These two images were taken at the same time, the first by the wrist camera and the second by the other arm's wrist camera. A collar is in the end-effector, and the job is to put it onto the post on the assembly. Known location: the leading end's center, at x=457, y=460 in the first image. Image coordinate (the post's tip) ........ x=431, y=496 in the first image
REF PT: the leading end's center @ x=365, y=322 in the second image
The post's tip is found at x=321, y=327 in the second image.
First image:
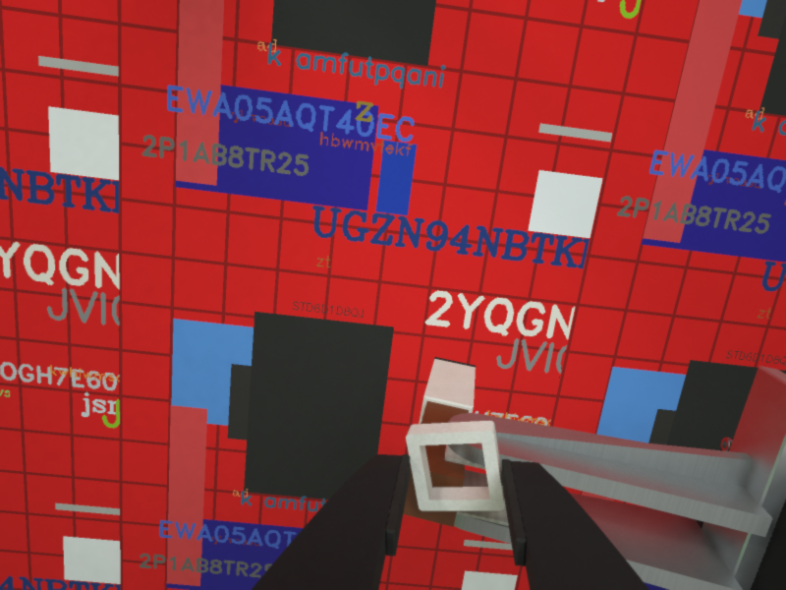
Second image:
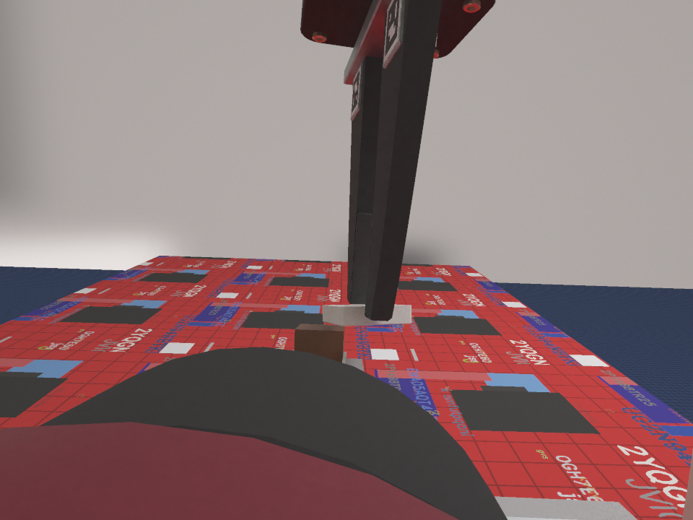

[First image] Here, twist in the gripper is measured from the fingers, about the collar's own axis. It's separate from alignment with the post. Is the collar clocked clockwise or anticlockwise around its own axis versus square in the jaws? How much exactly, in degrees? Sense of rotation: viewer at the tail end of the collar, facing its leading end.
9° anticlockwise
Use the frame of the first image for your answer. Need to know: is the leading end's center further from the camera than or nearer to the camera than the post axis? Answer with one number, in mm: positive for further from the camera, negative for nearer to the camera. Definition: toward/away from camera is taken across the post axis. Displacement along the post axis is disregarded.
-14
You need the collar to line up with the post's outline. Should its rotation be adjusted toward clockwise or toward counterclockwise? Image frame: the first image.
It should be adjusted toward clockwise.
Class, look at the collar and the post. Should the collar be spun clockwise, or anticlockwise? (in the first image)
clockwise
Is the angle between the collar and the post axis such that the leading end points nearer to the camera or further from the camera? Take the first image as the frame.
Nearer
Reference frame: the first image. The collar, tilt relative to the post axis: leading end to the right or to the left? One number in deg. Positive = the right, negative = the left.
3
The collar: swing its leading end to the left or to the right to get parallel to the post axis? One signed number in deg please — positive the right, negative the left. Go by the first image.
-3
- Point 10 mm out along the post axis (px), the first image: x=427, y=519
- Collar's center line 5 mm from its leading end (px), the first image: x=455, y=471
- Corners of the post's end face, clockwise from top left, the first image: x=409, y=466, x=463, y=479, x=453, y=527, x=400, y=513
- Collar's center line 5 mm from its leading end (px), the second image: x=364, y=307
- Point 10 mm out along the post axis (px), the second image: x=322, y=297
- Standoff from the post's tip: 3 mm
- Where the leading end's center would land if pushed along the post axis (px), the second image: x=364, y=330
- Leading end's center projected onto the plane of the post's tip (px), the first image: x=457, y=455
